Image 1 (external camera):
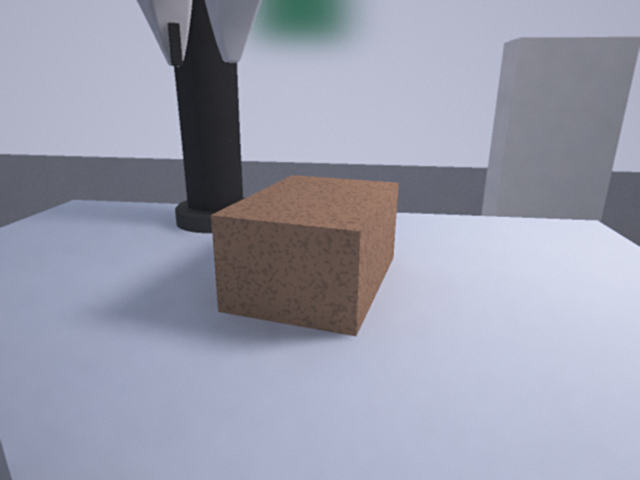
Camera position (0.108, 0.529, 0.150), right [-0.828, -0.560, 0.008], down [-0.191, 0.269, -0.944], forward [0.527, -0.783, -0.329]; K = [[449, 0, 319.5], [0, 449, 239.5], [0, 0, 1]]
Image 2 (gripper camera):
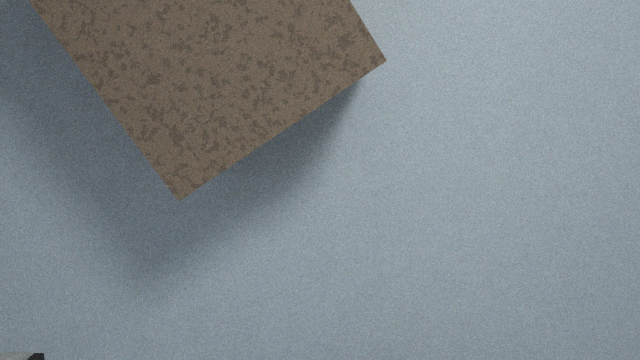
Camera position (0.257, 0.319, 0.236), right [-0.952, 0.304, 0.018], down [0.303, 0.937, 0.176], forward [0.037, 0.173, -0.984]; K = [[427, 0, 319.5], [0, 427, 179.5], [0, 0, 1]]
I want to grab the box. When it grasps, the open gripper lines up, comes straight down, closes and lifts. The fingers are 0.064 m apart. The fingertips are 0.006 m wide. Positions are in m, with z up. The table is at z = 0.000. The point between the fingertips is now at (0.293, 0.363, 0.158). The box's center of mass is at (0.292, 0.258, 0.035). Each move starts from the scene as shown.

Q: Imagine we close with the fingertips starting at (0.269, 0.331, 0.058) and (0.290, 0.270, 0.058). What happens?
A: A finger hits the box on the way in.

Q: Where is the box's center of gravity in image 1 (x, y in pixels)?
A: (318, 240)

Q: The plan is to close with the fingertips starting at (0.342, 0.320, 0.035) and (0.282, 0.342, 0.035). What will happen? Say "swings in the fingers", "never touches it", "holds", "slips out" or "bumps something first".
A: slips out

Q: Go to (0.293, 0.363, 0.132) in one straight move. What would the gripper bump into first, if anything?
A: Nothing

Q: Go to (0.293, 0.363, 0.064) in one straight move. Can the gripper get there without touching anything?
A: Yes
